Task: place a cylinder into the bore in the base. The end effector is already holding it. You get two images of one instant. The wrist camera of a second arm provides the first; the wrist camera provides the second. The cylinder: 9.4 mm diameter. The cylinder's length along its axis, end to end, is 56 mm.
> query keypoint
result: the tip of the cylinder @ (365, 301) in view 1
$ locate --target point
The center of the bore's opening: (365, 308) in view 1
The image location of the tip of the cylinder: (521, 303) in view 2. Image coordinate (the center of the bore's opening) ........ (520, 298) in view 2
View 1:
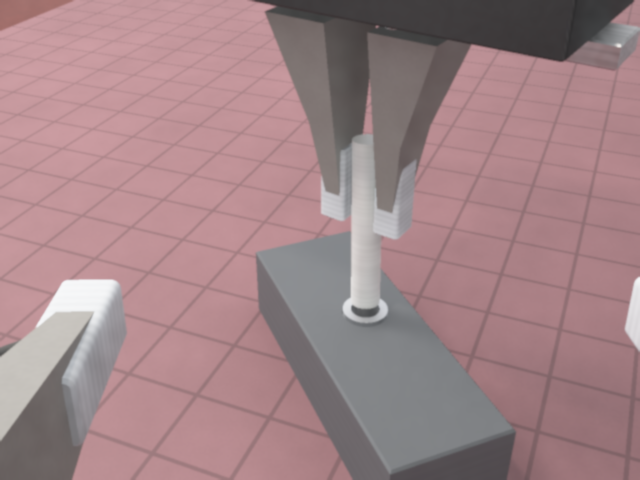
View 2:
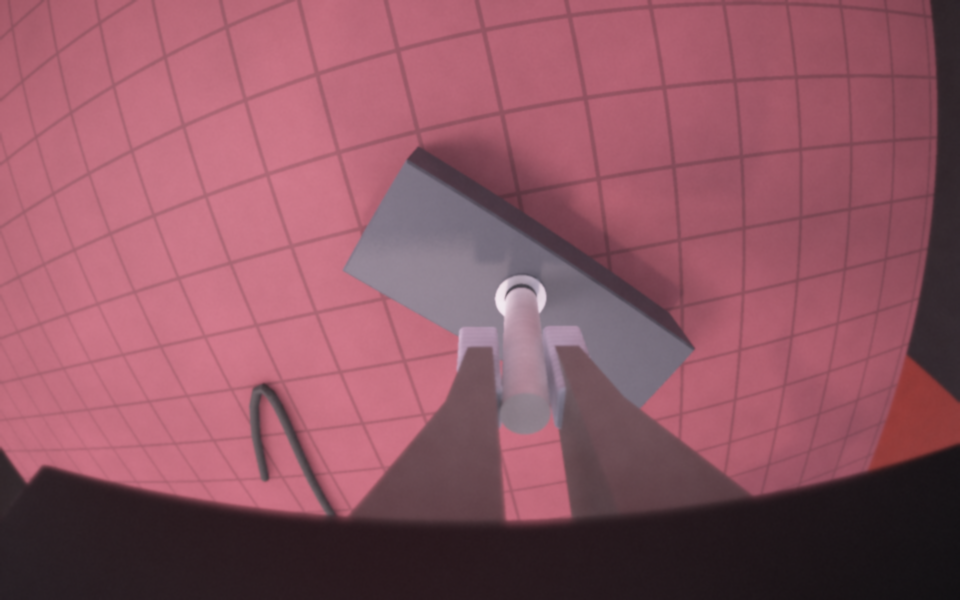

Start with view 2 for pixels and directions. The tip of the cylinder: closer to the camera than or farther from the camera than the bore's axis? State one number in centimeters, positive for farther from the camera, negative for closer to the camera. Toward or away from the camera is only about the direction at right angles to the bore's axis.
0.00
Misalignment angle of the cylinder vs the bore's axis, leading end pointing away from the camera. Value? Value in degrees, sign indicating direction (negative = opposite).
5
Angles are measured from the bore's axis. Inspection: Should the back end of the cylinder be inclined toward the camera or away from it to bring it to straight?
The back end should be inclined 5° away from the camera.
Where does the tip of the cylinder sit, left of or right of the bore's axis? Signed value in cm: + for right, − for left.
-0.01
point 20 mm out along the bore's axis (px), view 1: (367, 258)
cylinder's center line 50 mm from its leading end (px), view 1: (367, 158)
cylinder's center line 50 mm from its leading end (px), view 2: (524, 397)
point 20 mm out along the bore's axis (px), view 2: (527, 332)
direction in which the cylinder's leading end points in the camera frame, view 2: [0.06, -0.36, 0.93]
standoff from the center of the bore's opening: 0.30 cm
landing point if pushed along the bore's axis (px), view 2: (520, 298)
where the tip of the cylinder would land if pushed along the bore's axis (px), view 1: (365, 308)
